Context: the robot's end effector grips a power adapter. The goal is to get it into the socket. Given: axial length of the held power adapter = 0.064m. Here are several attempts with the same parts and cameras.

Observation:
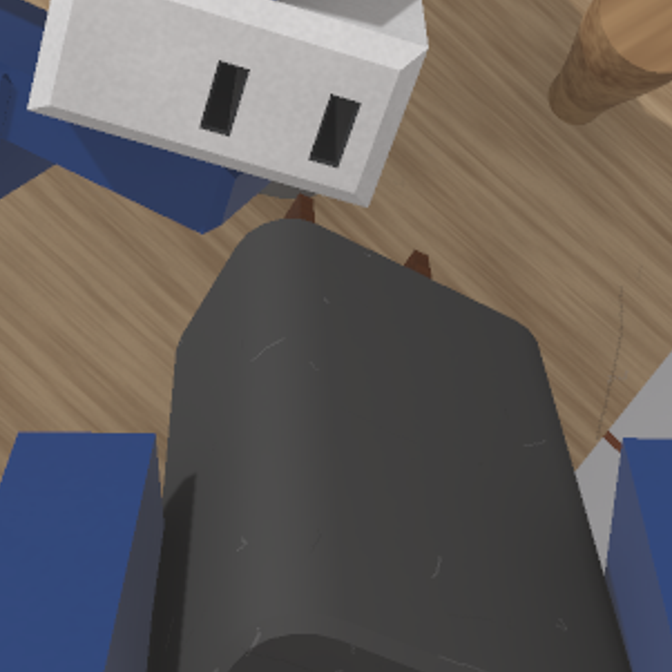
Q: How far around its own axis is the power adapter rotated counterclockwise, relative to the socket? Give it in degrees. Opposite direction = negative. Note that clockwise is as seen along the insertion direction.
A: -12
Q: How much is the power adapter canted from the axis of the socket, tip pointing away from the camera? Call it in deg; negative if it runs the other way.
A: -1
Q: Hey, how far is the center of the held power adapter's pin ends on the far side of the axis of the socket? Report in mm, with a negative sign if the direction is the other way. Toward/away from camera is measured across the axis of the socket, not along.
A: 2.2
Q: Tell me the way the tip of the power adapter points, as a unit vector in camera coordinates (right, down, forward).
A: [-0.03, -0.57, 0.82]

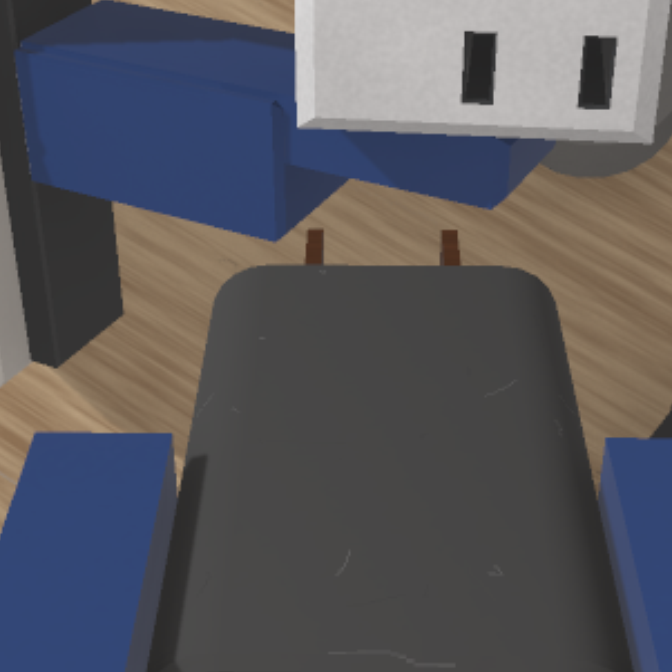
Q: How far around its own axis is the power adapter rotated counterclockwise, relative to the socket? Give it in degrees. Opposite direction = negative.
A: 0
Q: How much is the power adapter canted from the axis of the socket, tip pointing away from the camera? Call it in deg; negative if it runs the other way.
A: 0
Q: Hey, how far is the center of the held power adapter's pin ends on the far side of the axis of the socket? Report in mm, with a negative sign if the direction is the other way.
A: 9.0
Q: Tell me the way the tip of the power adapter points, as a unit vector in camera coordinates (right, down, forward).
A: [0.04, -0.55, 0.84]

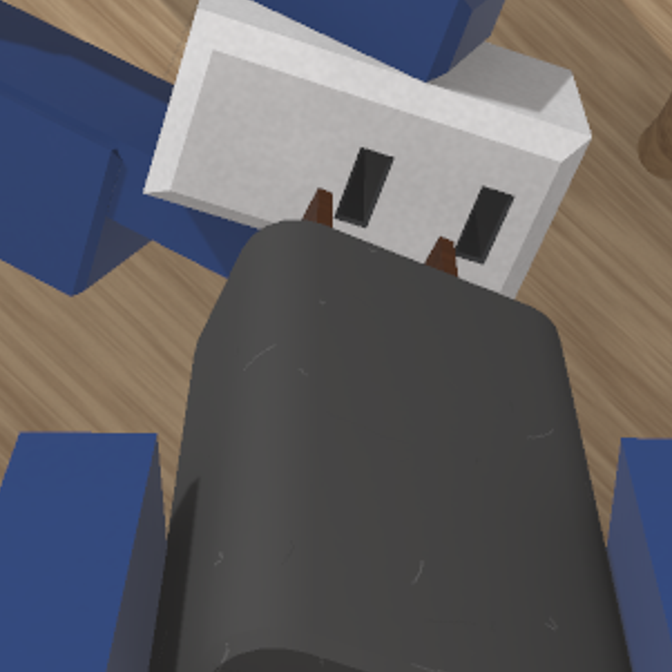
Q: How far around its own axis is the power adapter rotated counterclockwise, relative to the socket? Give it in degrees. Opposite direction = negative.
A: -6
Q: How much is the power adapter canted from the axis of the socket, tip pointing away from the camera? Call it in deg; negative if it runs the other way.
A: -3
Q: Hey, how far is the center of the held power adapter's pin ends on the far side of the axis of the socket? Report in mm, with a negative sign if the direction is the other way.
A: -0.4
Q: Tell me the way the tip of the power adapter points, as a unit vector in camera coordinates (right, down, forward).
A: [0.02, -0.59, 0.81]

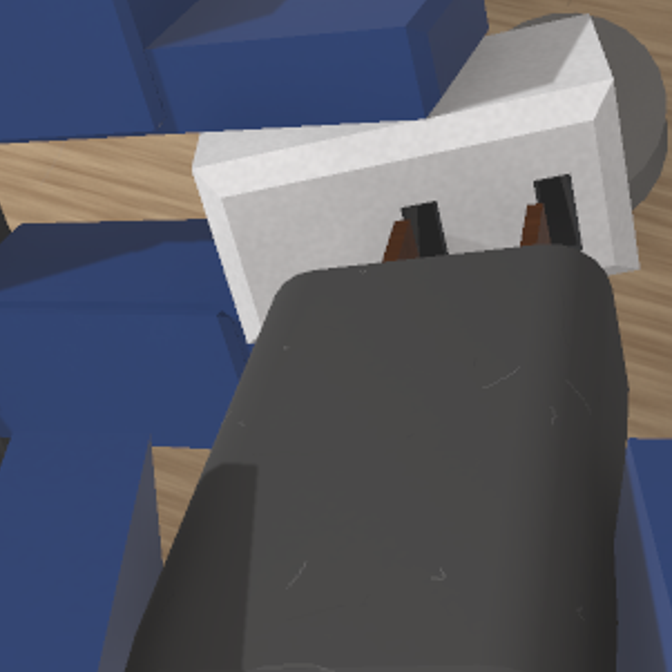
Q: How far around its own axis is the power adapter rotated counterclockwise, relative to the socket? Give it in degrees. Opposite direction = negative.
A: 1
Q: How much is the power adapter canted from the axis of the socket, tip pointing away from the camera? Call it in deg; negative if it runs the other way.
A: -1
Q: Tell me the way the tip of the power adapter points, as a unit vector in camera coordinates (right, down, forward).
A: [0.21, -0.58, 0.79]

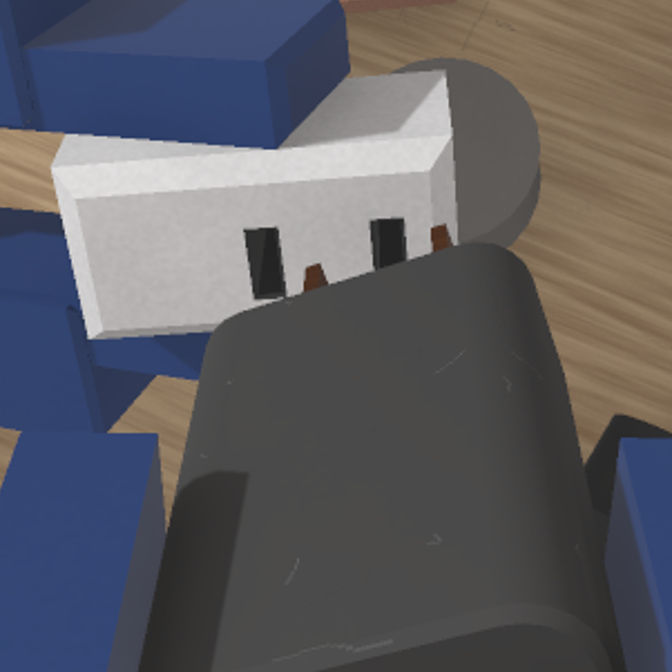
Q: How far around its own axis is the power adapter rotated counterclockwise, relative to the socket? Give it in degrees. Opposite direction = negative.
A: 15
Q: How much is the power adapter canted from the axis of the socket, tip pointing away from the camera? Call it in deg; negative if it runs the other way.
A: 2
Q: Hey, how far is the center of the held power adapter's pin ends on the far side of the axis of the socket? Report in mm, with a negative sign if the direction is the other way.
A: -2.4
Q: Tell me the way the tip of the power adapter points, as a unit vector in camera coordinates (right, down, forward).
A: [0.05, -0.52, 0.86]

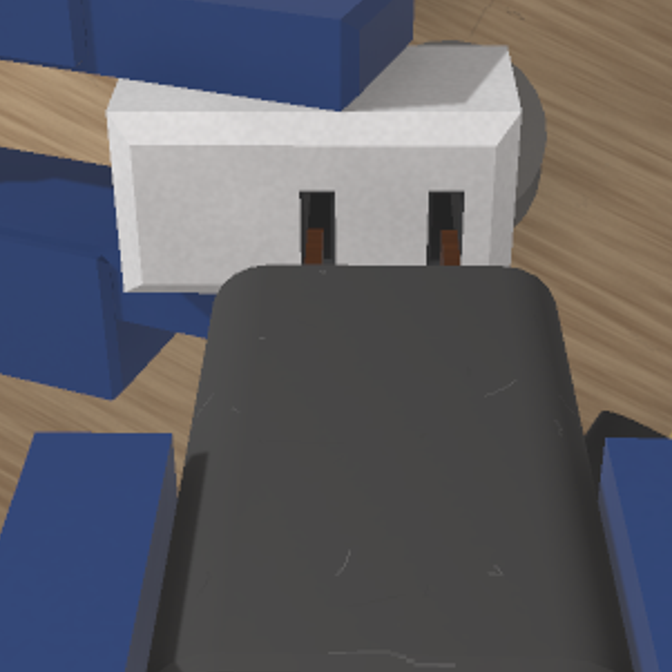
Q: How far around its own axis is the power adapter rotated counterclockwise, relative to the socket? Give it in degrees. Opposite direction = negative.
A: 0
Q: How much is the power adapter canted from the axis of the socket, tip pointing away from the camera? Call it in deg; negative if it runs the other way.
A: 0
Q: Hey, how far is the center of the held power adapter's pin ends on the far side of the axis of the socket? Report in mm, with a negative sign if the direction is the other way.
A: 0.0
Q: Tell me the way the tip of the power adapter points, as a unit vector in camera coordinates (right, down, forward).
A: [0.04, -0.55, 0.84]
